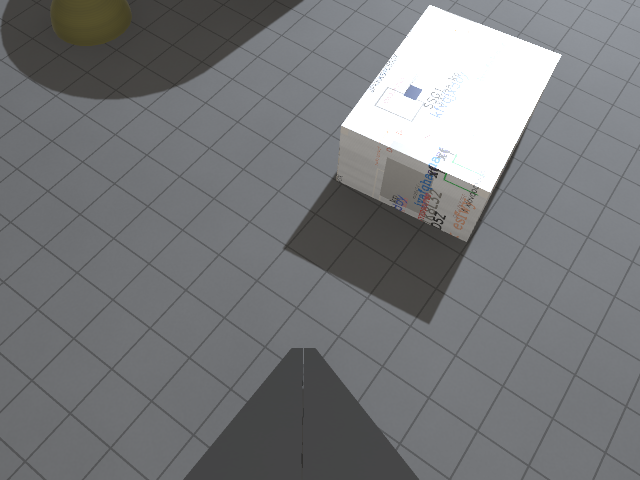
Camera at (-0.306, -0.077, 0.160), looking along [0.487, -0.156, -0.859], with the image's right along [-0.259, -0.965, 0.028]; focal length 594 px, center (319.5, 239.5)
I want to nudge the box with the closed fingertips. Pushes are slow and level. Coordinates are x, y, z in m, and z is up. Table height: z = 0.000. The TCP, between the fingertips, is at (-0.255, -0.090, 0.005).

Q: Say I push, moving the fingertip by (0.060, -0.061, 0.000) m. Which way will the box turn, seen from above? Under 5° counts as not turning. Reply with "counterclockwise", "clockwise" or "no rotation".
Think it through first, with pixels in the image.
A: The push goes from (303, 364) to (434, 153).
In the image, it goes mostly up.
The center of mass is at (447, 118). Projected to the push's height, it's at (442, 135).
The push's line passes through the center of mass.
Pushing up, through the center of mass, slides it with almost no turn.
Answer: no rotation

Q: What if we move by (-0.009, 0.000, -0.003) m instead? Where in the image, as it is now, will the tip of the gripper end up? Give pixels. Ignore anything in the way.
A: (311, 401)

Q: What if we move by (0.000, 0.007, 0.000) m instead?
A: (278, 370)
